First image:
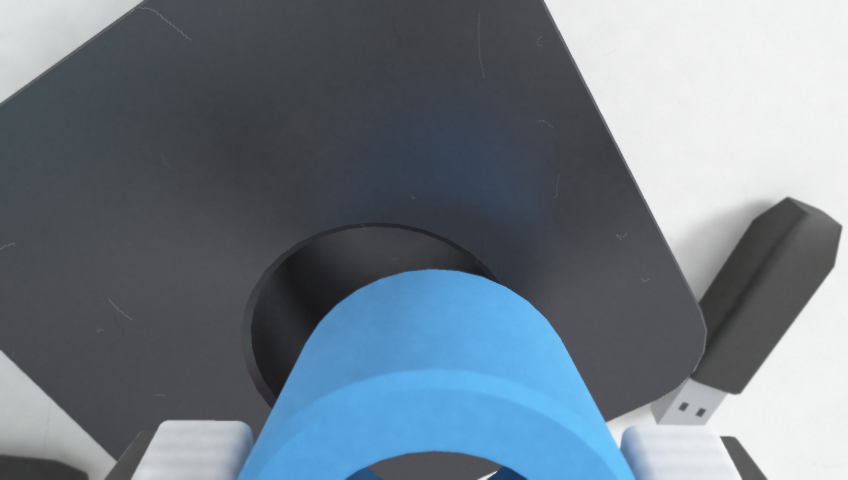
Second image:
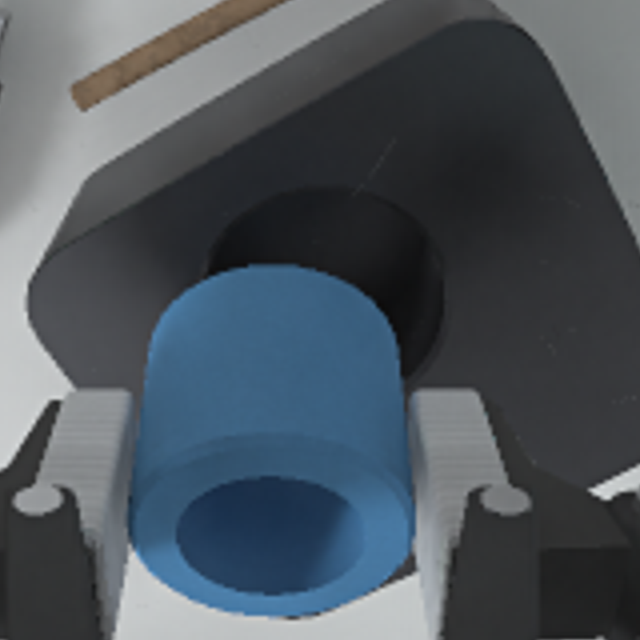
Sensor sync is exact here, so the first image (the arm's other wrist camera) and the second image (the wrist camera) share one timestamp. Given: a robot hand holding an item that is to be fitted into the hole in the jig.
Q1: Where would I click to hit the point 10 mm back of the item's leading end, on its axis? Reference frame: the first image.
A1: (434, 456)

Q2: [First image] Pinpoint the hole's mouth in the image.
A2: (380, 349)

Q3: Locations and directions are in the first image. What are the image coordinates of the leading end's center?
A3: (434, 408)

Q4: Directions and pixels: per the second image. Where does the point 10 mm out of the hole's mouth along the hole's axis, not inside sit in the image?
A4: (326, 342)

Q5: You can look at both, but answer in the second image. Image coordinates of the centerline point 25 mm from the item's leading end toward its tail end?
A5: (271, 522)

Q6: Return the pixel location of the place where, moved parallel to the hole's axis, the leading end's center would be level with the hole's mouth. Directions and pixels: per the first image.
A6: (433, 339)

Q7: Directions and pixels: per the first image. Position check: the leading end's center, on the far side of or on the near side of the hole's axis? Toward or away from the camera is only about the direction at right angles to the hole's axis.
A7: near side

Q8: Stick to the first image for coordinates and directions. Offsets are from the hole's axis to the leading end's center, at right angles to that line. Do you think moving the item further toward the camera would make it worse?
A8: Yes

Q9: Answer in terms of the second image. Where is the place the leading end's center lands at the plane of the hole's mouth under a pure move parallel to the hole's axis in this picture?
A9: (274, 318)

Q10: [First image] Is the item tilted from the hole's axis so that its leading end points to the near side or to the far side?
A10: far side

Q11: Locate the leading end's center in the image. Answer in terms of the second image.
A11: (273, 365)

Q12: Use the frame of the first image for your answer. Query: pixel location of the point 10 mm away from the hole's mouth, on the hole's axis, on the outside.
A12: (374, 400)

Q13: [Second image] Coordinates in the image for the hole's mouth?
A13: (324, 308)

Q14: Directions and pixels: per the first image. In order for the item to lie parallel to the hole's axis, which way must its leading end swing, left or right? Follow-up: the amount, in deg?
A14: left, 0.9°
